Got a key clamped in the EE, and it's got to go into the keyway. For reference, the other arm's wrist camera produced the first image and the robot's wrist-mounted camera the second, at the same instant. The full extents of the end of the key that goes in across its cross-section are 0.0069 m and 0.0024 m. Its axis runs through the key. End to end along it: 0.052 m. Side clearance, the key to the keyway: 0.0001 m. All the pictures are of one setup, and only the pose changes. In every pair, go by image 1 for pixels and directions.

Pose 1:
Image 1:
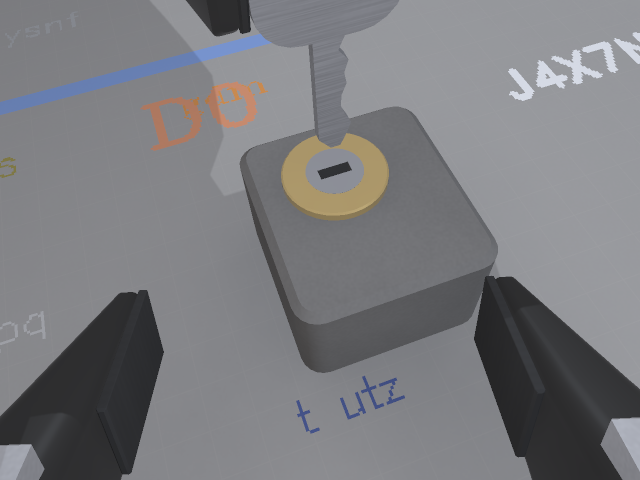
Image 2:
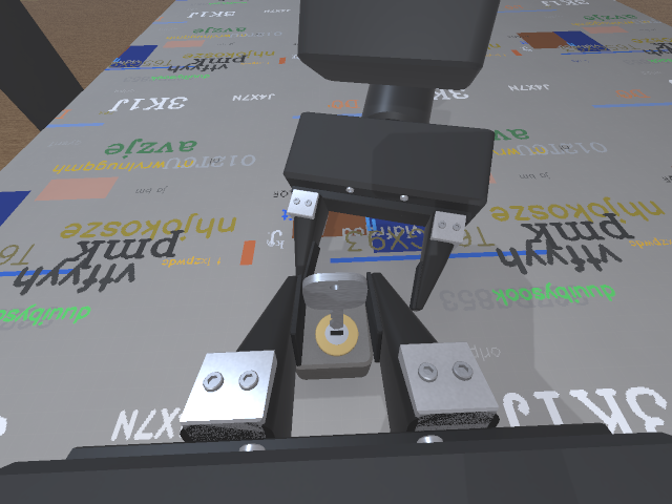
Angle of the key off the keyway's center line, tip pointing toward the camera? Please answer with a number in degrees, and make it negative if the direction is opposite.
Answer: 0
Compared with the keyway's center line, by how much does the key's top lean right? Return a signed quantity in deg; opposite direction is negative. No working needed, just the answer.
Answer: 0
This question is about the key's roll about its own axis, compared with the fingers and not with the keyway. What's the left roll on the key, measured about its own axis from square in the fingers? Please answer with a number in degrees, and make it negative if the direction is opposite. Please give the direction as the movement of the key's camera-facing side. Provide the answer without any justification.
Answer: 0
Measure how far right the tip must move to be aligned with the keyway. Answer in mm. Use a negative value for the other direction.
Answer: 0.0
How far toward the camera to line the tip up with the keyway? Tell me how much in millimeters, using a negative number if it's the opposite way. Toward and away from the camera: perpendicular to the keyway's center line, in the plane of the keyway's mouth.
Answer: 0.0
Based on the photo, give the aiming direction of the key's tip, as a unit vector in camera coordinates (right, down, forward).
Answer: [0.05, 0.55, 0.84]

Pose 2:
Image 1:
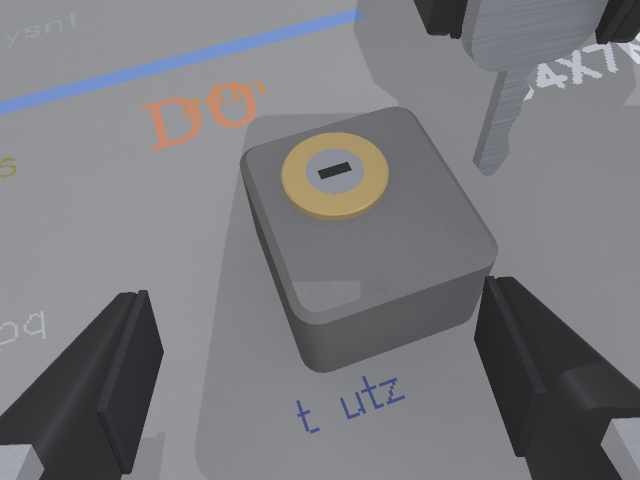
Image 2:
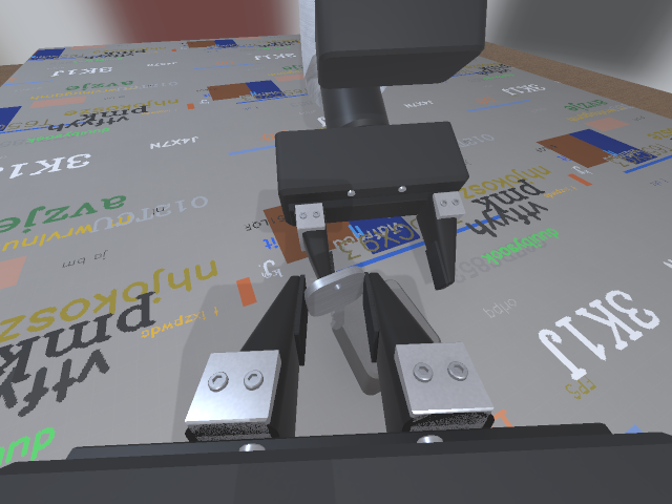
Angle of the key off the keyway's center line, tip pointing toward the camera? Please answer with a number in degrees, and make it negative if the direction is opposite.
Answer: 8
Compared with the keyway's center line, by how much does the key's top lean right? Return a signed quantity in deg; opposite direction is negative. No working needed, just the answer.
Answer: 2
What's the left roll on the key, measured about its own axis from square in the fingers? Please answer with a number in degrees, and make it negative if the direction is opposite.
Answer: -23
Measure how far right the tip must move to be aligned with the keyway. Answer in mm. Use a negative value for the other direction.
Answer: -32.1
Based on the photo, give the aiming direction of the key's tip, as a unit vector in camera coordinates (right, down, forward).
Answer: [-0.01, 0.65, 0.76]

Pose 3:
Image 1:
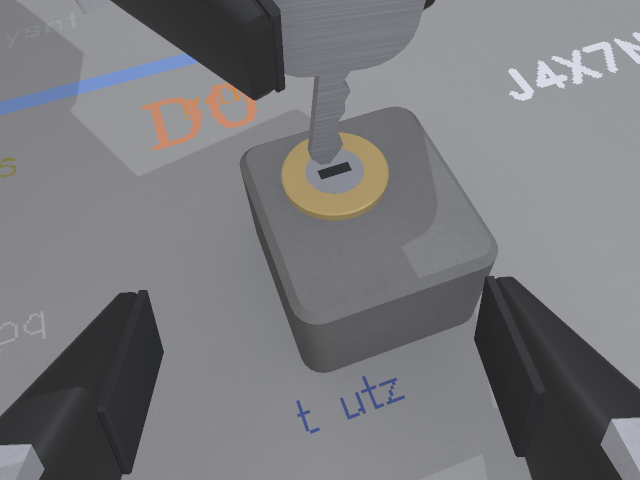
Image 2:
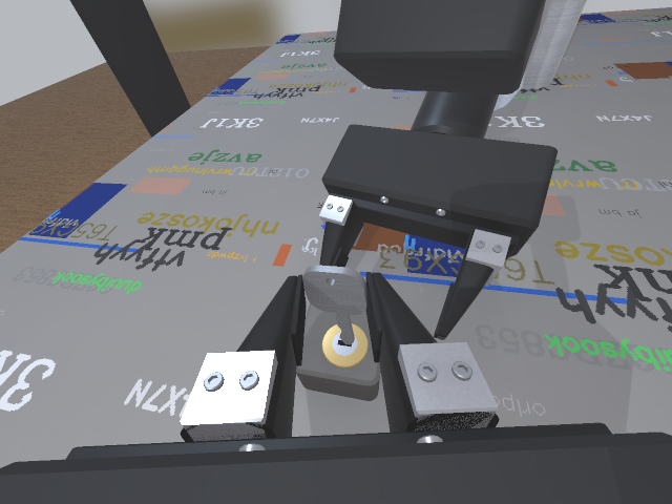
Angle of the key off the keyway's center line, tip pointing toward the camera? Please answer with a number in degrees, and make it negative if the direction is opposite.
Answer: -4
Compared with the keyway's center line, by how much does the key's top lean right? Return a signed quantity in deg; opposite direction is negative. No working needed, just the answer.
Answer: 7
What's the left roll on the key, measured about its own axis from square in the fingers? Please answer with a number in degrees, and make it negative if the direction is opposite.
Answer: 17
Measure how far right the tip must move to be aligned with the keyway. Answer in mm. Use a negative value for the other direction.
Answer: 2.2
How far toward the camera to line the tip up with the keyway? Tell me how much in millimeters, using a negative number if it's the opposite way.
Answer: 0.1
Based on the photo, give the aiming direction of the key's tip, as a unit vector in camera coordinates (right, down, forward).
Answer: [-0.08, 0.49, 0.87]

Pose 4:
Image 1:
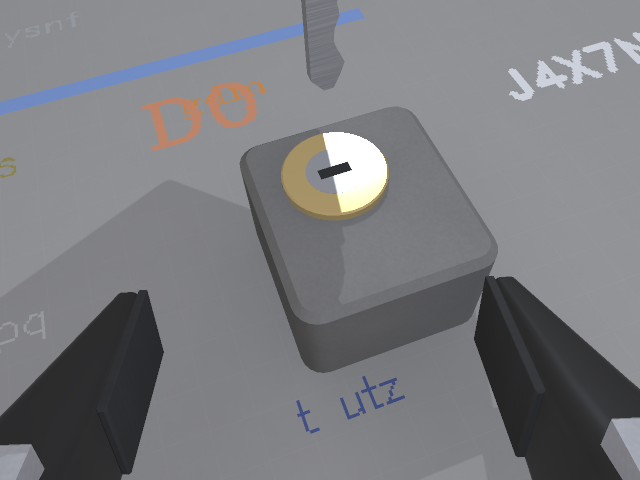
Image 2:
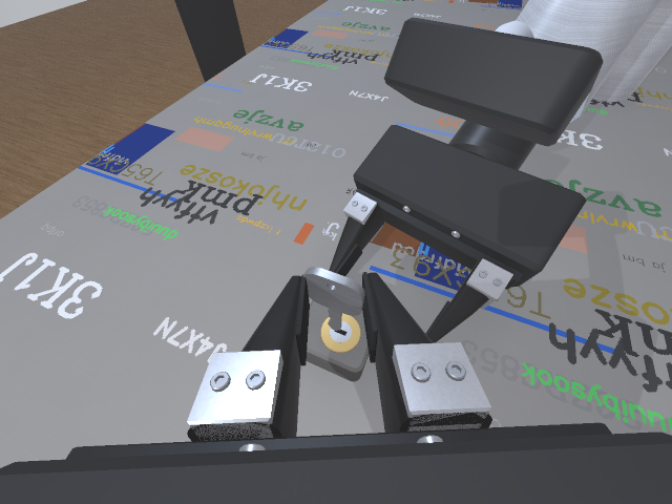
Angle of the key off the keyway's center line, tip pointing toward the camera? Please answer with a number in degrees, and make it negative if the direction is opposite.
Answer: -1
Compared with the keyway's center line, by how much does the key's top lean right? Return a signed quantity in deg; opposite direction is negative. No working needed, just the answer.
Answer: 0
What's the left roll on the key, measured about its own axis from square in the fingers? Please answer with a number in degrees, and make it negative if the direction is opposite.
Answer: 25
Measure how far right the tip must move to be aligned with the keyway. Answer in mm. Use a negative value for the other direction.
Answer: 0.9
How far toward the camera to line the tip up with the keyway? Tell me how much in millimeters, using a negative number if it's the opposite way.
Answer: 5.6
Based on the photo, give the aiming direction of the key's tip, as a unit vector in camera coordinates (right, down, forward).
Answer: [0.04, 0.54, 0.84]

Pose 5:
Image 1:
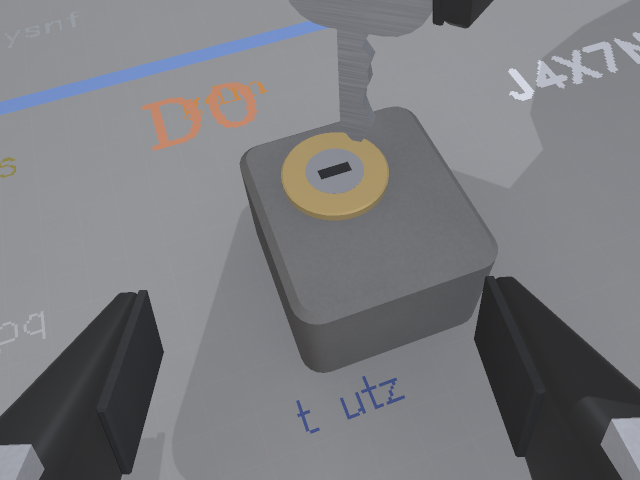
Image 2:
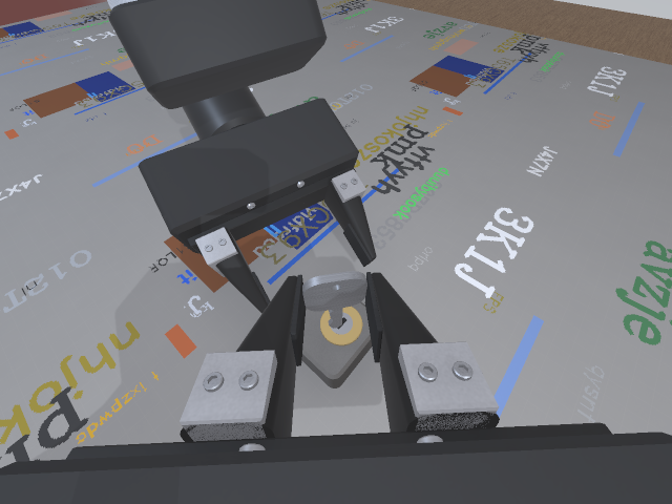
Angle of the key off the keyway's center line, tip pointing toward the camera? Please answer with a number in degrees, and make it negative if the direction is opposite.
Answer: 1
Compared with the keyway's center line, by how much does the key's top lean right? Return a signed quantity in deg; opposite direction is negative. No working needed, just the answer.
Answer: -1
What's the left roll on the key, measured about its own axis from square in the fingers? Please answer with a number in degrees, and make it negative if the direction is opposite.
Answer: -8
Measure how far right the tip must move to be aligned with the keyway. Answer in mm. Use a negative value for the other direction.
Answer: -5.1
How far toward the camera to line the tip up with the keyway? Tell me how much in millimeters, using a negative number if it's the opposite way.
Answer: 2.4
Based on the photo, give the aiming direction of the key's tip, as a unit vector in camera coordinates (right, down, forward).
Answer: [0.06, 0.57, 0.82]
